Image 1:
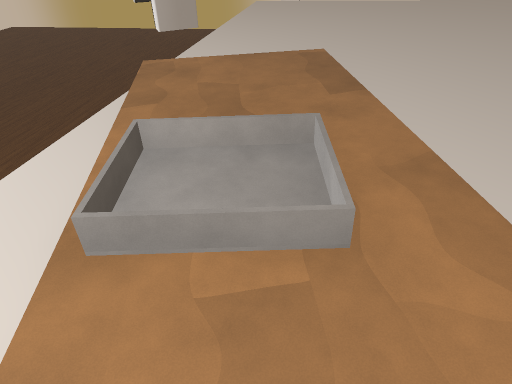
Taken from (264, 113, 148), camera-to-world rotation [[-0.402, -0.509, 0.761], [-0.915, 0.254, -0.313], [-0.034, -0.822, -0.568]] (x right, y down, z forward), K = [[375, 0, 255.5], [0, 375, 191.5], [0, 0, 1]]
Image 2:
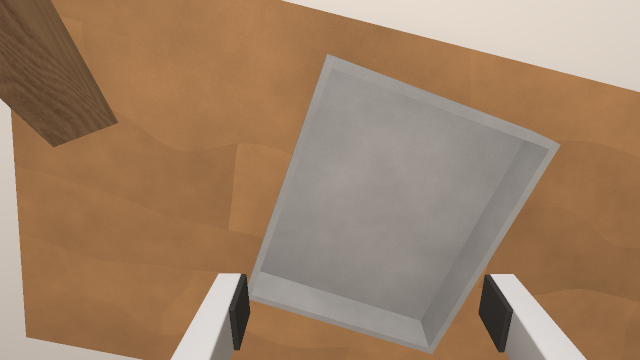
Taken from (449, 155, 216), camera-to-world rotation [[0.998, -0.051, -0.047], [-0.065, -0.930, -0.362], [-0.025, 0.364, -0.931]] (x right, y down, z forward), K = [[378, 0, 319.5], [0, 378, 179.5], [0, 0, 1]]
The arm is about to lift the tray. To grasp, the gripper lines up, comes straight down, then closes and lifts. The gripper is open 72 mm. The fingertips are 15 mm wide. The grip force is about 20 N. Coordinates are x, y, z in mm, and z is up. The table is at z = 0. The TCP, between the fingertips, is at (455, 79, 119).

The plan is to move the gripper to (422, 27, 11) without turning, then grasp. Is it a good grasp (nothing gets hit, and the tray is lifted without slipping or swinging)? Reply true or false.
true

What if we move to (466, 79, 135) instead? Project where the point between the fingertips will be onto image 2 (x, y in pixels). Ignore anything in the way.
(410, 329)

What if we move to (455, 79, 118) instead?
(363, 289)

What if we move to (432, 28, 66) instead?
(311, 310)

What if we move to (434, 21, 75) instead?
(314, 334)

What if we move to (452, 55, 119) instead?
(355, 351)
